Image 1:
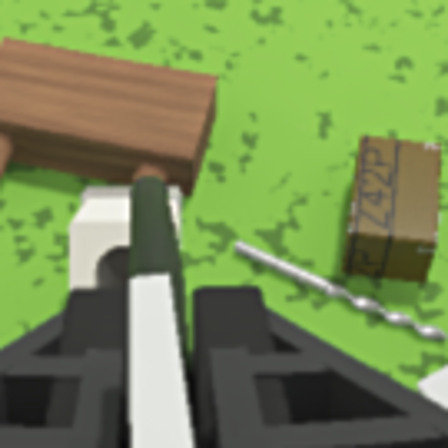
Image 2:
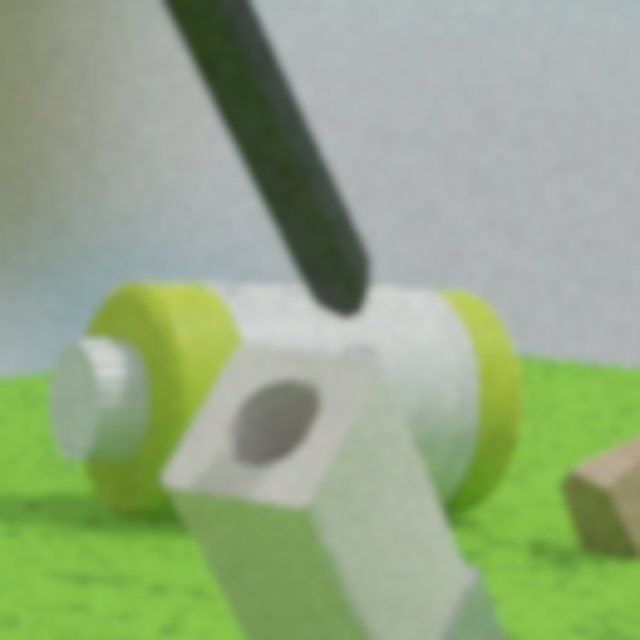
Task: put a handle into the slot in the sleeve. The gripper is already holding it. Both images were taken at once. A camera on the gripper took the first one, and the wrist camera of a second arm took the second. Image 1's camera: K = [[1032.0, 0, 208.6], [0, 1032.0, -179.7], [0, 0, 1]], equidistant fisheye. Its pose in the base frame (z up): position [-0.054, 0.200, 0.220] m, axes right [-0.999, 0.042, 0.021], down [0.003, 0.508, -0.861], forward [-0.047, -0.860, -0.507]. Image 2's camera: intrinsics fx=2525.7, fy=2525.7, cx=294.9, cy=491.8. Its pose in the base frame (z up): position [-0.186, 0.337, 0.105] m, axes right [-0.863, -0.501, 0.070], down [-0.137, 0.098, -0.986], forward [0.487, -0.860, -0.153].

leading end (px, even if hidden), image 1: [149, 197]
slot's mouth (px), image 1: [125, 281]
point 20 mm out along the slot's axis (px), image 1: [120, 303]
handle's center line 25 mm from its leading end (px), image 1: [152, 230]
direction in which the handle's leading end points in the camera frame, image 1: [-0.07, 0.17, 0.98]
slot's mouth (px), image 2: [272, 422]
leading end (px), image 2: [351, 300]
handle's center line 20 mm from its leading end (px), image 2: [295, 183]
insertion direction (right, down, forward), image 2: [0.30, 0.64, 0.71]
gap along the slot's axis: 4.3 mm
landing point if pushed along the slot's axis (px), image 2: [362, 327]
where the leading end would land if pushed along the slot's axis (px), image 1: [150, 194]

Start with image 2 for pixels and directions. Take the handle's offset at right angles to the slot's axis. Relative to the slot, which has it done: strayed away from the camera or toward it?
away

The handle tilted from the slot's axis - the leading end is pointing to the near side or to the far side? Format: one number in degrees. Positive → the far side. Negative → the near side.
5

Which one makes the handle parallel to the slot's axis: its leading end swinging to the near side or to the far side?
near side

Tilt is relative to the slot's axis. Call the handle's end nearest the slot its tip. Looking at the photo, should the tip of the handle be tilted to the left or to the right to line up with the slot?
To the left.

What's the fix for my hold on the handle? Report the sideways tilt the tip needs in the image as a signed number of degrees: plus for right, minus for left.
-3°

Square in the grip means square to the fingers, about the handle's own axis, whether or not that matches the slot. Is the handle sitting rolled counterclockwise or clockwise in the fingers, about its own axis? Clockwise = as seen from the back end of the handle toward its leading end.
counterclockwise

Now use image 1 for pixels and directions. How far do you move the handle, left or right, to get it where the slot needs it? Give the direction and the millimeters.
4.3 mm left
